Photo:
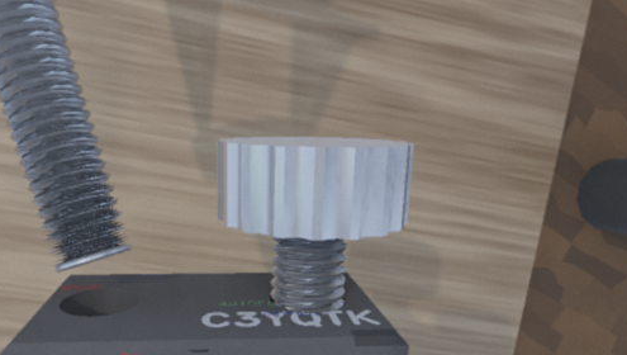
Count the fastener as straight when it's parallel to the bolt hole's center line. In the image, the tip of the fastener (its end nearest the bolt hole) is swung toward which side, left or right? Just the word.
right

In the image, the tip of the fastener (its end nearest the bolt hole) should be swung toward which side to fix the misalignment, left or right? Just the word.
left

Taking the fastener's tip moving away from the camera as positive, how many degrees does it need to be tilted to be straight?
16.2°

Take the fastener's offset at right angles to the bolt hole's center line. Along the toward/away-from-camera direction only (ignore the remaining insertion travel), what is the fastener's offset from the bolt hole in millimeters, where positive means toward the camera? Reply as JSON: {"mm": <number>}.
{"mm": 5}

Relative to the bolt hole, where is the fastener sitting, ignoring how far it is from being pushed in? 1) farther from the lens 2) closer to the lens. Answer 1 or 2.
2
